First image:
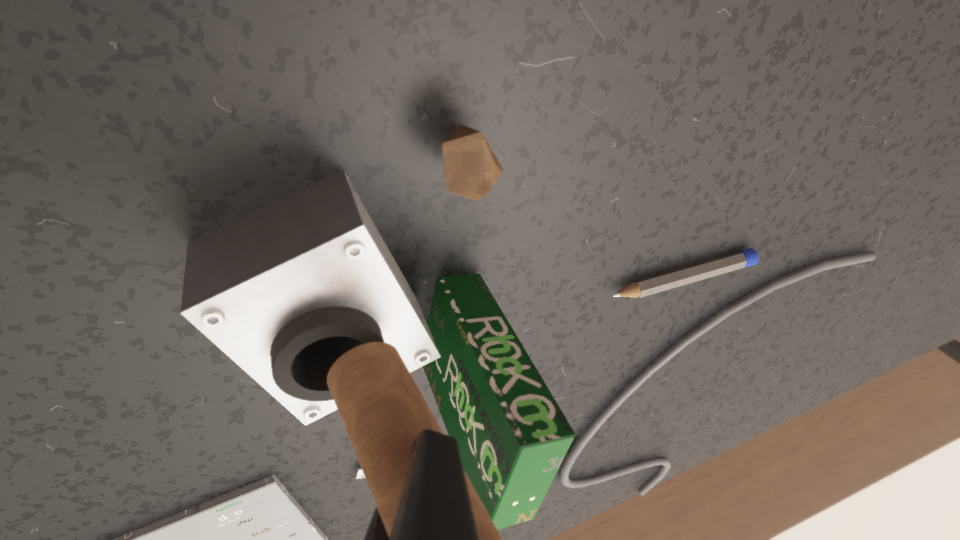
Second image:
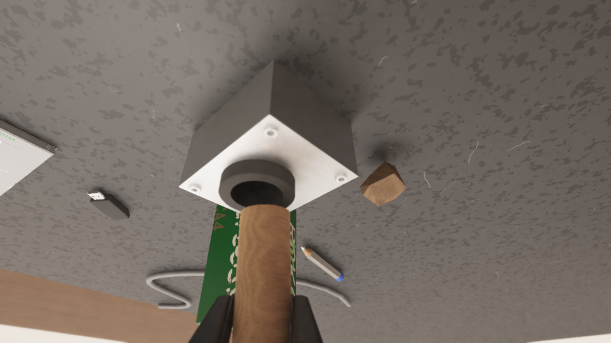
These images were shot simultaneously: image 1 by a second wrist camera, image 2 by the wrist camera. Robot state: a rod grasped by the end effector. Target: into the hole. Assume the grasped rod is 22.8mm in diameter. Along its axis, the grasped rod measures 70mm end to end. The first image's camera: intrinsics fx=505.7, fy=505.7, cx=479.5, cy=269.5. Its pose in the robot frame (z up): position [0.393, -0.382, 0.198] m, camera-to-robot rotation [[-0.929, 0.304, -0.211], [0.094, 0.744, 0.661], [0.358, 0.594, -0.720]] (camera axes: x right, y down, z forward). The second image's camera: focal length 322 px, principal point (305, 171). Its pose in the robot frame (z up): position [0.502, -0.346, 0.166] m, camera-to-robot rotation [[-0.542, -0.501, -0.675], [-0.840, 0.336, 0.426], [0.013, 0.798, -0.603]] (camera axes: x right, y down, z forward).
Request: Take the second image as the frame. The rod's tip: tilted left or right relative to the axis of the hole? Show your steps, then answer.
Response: Tip at (265, 213)
30 mm back along its center line: (263, 282)
If it were straight, that would be at (260, 279)
The difference has a component of 3.2 px right
At about 2.46 px/mm, that's 3.2 / 2.46 = 1.3 mm
Its rear end leans asin(1.3 / 30) = 2° that way, so its tip points left
=> left

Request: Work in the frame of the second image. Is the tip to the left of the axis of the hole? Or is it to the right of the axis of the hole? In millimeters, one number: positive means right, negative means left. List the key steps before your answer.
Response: Tip at (265, 213), hole at (257, 195)
Gap along the axis ≈ 4.5 mm
Pushed straight in, it lands at (266, 205)
Its miss has a component of 9.7 px right
Scale that way ≈ 2.21 px/mm
Offset = 9.7 / 2.21 = 4.4 mm
=> +4.4

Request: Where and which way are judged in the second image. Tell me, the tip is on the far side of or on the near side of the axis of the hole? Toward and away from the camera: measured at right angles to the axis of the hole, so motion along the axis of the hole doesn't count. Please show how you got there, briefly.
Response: The second image: tip at (265, 213), hole at (257, 195)
The first image: tip at (364, 369), hole at (331, 364)
Let g be the gap along the axis, d the offset away from the second image's camera, and s the offset to the right in the second image
s ≈ 4.4 mm
In the second image it looks 8.0 mm out along the axis: 0.84 g + 0.54 d - 0.01 s = 8.0
In the first image it looks 8.9 mm across the axis (right is positive): 0.84 d + 0.54 s = 8.9
Solving: g = 4.6 mm, d = 7.8 mm
=> far side

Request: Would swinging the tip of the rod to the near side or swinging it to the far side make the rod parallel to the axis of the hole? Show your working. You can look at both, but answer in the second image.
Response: Tip at (265, 213)
30 mm back along its center line: (263, 282)
If it were straight, that would be at (260, 279)
The difference has a component of 3.6 px to the far side
At about 0.81 px/mm, that's 3.6 / 0.81 = 4.4 mm
Its rear end leans asin(4.4 / 30) = 8° that way, so its tip points to the near side
=> far side

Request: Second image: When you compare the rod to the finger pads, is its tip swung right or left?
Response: left
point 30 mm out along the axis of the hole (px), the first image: (348, 448)
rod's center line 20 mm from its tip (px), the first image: (388, 421)
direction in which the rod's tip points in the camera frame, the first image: [-0.49, -0.59, 0.64]
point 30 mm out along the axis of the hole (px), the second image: (251, 260)
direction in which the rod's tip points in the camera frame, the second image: [-0.03, -0.88, 0.47]
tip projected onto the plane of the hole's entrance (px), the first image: (361, 358)
